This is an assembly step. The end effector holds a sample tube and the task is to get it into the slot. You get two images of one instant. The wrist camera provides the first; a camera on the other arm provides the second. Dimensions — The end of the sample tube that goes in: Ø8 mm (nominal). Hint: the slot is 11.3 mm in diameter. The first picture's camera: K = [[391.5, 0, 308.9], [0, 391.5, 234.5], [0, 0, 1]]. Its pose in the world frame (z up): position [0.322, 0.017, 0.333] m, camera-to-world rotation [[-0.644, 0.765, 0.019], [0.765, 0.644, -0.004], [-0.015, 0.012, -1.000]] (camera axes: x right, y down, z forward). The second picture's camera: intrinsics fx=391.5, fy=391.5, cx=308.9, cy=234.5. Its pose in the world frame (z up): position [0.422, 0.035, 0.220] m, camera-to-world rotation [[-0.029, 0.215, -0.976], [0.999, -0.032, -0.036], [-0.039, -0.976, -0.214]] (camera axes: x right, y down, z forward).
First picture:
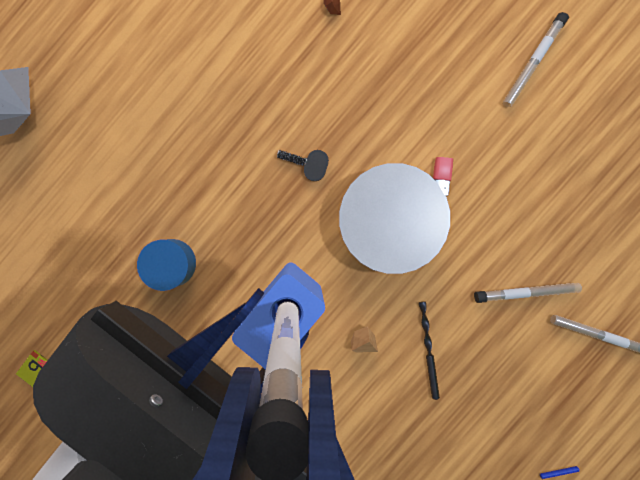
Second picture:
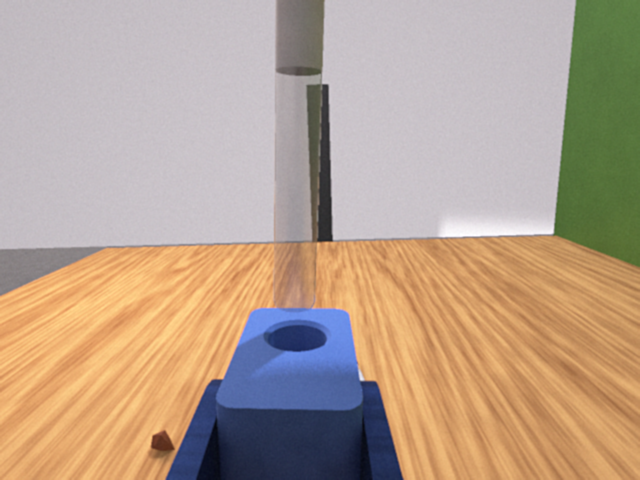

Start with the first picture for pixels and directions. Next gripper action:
Shift the sample tube 1.8 mm toward the bottom of the picture. Then slide it straight in.
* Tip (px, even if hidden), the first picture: (287, 312)
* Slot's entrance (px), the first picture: (286, 313)
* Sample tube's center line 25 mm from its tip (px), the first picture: (286, 332)
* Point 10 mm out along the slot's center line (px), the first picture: (285, 320)
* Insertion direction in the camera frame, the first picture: [-0.01, -0.05, 1.00]
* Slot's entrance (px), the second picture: (297, 334)
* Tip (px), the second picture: (294, 304)
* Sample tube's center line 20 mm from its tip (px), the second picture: (296, 201)
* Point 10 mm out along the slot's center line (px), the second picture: (297, 284)
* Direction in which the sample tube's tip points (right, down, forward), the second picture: [-0.03, 0.98, 0.21]
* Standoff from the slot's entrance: 5.2 mm
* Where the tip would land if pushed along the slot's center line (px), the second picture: (294, 329)
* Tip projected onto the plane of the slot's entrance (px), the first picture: (288, 309)
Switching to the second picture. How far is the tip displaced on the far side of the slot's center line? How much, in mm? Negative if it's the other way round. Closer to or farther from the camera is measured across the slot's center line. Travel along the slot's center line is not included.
+1.9
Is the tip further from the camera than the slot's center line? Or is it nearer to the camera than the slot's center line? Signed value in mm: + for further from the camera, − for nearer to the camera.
+1.9
